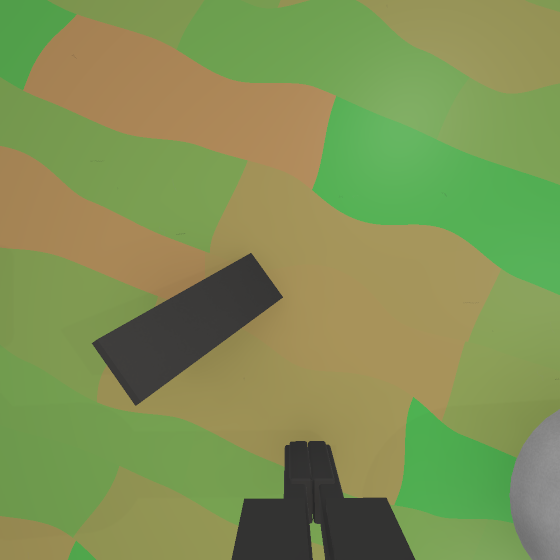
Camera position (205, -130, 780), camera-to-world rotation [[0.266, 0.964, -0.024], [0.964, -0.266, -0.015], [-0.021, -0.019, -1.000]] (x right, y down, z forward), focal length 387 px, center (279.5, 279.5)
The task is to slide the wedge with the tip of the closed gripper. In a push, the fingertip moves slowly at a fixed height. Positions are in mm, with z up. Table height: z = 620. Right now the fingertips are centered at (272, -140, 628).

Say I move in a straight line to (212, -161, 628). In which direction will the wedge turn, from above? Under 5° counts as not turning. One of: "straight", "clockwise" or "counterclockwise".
counterclockwise

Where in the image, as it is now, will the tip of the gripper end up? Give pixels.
(215, 326)

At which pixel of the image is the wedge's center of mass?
(191, 326)

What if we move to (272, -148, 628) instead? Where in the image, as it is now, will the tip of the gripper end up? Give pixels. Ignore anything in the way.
(287, 464)

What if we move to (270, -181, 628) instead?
(206, 481)

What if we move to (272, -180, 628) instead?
(209, 485)
